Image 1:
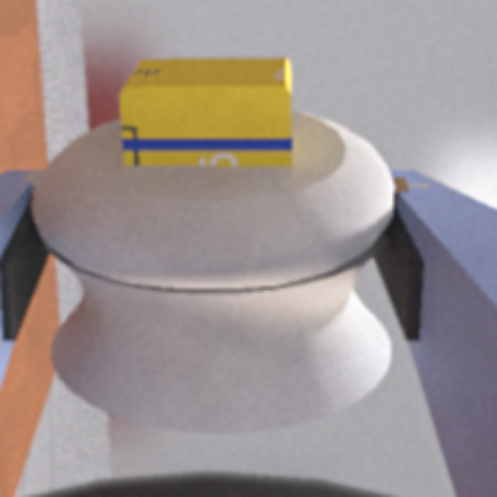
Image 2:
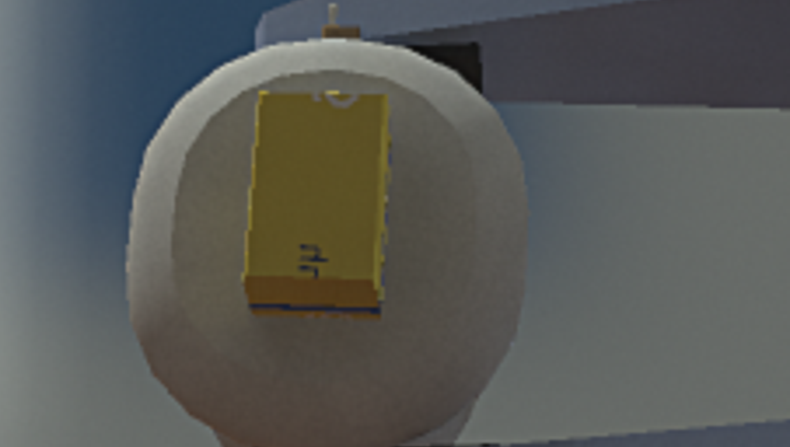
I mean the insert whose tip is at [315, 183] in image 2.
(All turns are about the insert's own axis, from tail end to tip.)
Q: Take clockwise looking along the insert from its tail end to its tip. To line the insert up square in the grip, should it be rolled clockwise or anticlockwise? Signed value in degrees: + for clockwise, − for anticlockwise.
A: +5
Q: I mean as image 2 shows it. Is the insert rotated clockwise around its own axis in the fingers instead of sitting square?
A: yes
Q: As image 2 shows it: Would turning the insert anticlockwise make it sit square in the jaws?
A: yes
